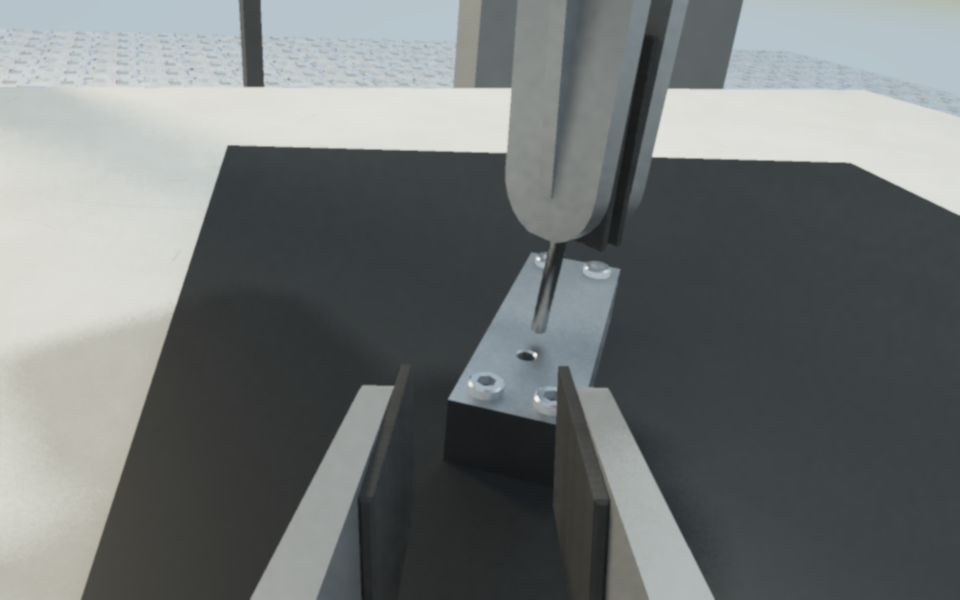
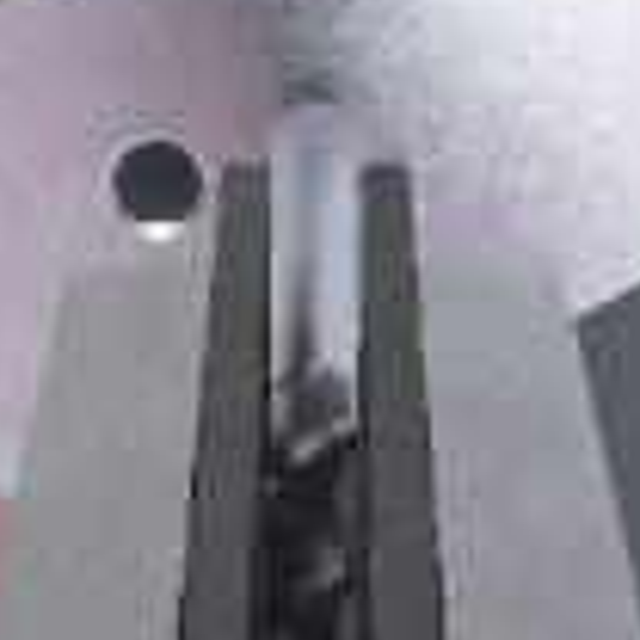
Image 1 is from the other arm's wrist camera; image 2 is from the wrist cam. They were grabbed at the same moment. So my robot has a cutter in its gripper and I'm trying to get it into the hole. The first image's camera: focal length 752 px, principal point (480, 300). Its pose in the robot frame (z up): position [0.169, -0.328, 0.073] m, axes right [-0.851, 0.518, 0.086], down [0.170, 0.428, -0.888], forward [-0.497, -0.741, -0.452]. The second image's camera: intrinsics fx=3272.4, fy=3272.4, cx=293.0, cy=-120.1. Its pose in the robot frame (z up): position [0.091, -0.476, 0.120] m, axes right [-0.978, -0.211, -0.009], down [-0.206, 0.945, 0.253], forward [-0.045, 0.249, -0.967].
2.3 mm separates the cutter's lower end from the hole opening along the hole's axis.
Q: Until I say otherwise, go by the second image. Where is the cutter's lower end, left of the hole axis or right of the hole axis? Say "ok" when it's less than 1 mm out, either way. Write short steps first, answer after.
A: Leading end at (315, 135), hole at (156, 186)
Gap along the axis ≈ 2.3 mm
Pushed straight in, it lands at (315, 117)
Its miss has a component of 152.9 px right
Scale that way ≈ 25.0 px/mm
Offset = 152.9 / 25.0 = 6.1 mm
So: right
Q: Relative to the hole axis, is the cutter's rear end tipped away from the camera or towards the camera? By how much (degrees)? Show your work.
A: Leading end at (315, 135)
30 mm back along its center line: (312, 544)
If it were straight, that would be at (312, 461)
The difference has a component of 84.8 px away from the camera
At about 30.18 px/mm, that's 84.8 / 30.18 = 2.8 mm
Its rear end leans asin(2.8 / 30) = 5° that way, so its leading end points towards the camera
So: away, 5°
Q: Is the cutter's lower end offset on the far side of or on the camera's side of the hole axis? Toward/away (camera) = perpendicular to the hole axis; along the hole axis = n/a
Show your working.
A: The second image: leading end at (315, 135), hole at (156, 186)
The first image: leading end at (538, 330), hole at (526, 355)
Let g be the gap along the axis, d the offset away from the second image's camera, and s the offset to the right in the second image
s ≈ 6.1 mm
In the second image it looks -2.8 mm out along the axis: 0.35 g + 0.94 d - 0.06 s = -2.8
In the first image it looks 5.4 mm out along the axis: 0.86 g - 0.35 d + 0.37 s = 5.4
Solving: g = 2.3 mm, d = -3.4 mm
So: camera's side
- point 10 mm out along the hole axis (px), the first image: (532, 311)
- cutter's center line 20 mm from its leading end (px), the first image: (557, 244)
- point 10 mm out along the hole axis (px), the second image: (143, 279)
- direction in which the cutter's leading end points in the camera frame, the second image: [0.01, -0.34, 0.94]
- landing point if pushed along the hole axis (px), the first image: (536, 339)
